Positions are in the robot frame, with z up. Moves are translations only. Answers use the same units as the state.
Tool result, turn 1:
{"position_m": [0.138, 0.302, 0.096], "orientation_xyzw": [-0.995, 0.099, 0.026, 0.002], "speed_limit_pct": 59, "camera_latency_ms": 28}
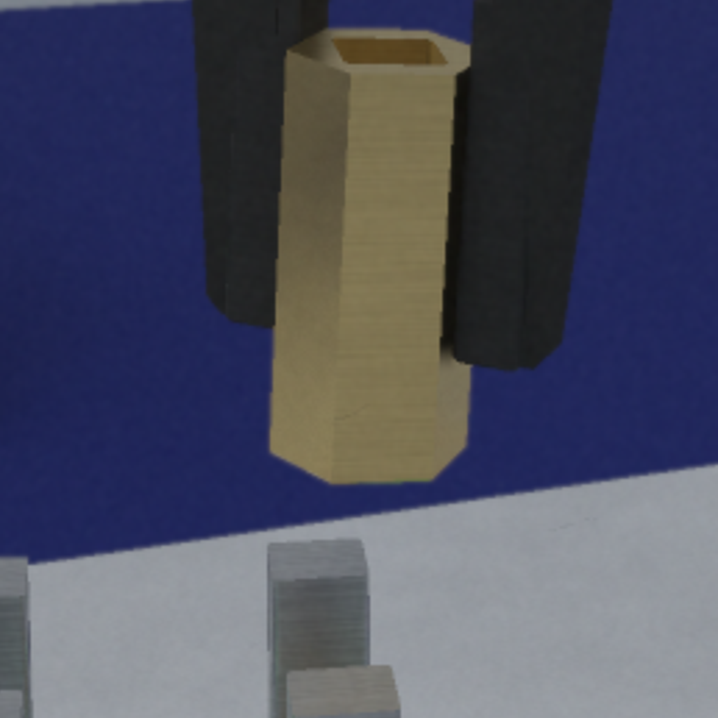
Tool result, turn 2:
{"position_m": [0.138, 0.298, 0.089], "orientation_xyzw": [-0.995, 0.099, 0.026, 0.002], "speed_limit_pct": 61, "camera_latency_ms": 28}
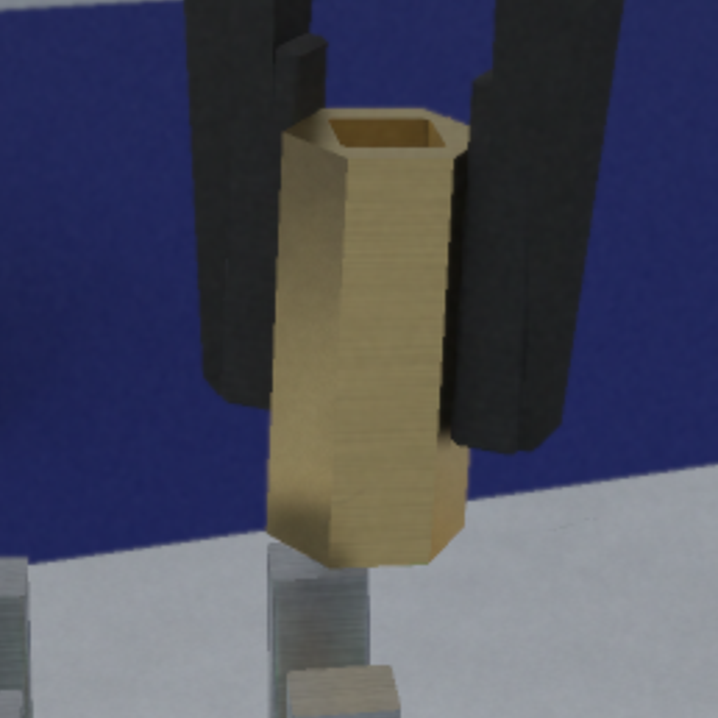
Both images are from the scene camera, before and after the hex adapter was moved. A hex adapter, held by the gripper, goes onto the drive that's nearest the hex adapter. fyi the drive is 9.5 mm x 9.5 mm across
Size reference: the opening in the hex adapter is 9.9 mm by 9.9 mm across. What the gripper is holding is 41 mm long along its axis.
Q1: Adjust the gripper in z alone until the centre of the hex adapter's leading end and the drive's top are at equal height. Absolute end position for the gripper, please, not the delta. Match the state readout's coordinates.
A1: [0.138, 0.298, 0.085]
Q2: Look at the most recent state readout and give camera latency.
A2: 28 ms
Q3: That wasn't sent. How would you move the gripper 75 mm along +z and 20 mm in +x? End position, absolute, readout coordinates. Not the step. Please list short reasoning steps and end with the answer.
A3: Now at [0.138, 0.298, 0.089]
Move by [0.020, 0.000, 0.075]
x: 0.138 + 0.020 = 0.158
y: 0.298 + 0.000 = 0.298
z: 0.089 + 0.075 = 0.164
Answer: [0.158, 0.298, 0.164]
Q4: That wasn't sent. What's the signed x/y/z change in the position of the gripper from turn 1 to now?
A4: [0.000, -0.004, -0.007]
